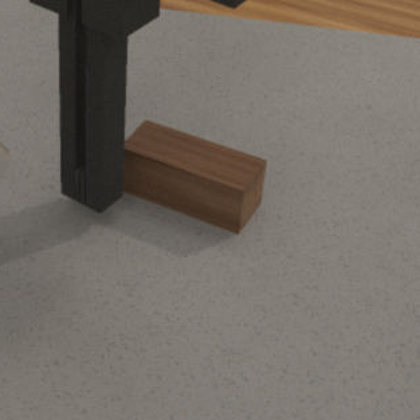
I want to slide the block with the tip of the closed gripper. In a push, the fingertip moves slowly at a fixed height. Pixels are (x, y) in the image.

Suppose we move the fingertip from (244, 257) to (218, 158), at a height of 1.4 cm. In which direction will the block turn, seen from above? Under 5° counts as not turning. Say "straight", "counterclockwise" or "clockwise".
counterclockwise
